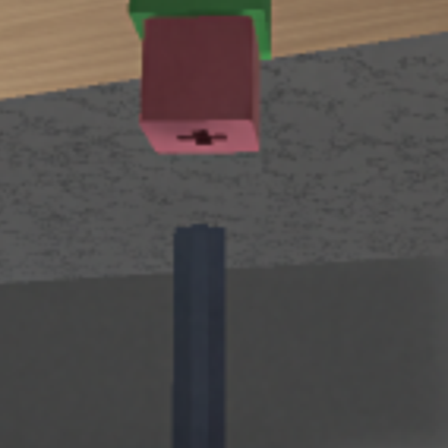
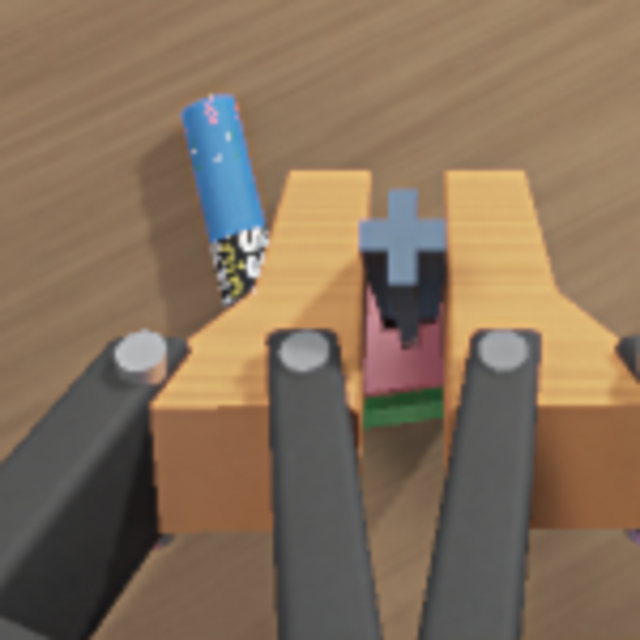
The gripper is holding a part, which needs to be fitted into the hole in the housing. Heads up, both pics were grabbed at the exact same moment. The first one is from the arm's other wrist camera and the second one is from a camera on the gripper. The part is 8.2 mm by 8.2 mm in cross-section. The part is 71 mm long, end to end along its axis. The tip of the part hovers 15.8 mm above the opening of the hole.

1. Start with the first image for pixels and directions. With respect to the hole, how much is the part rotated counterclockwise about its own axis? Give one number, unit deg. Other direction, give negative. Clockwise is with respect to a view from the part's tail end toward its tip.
-7
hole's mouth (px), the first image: (201, 137)
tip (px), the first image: (199, 229)
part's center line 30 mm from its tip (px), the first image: (199, 419)
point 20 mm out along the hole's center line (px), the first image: (199, 254)
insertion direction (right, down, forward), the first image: [0.01, -0.95, 0.30]
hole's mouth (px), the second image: (408, 317)
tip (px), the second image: (409, 308)
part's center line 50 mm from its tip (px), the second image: (405, 263)
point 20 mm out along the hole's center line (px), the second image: (409, 304)
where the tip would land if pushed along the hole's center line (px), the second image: (408, 318)
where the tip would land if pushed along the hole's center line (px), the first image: (201, 137)
